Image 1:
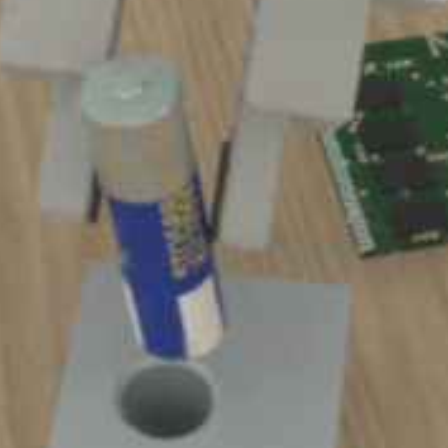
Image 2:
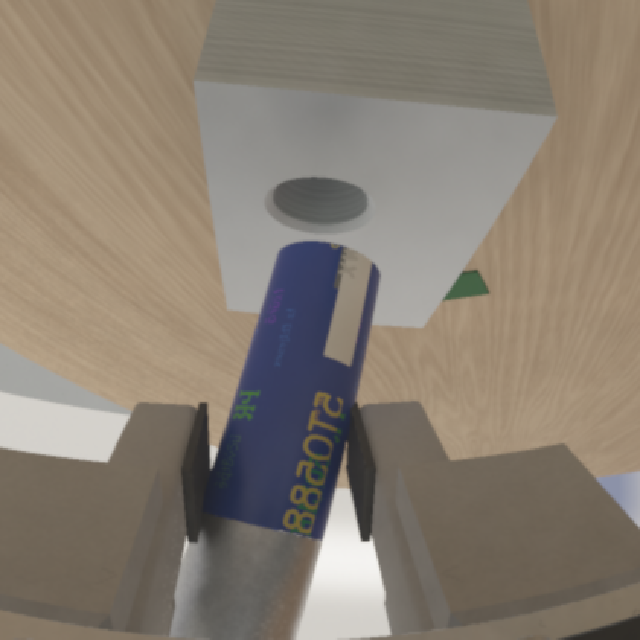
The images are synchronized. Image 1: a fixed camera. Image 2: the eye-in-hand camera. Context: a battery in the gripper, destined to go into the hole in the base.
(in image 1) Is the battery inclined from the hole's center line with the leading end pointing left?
No

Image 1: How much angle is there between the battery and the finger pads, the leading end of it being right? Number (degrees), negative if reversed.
15

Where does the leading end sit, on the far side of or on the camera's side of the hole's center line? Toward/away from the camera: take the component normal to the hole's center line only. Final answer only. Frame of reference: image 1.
Far side

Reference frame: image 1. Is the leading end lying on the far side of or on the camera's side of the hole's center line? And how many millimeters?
Far side, 6.1 mm

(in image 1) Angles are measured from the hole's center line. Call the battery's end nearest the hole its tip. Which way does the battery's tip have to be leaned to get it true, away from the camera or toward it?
Away

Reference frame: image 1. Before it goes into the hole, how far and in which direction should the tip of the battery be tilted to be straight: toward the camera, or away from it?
4° away from the camera
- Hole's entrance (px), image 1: (167, 396)
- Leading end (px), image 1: (181, 327)
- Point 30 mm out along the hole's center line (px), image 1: (165, 307)
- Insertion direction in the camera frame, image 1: [-0.05, 0.61, 0.79]
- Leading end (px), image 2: (328, 267)
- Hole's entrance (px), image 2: (319, 207)
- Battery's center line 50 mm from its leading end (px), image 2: (251, 557)
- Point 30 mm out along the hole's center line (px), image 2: (306, 356)
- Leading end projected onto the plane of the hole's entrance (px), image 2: (334, 191)
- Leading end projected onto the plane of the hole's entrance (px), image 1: (182, 372)
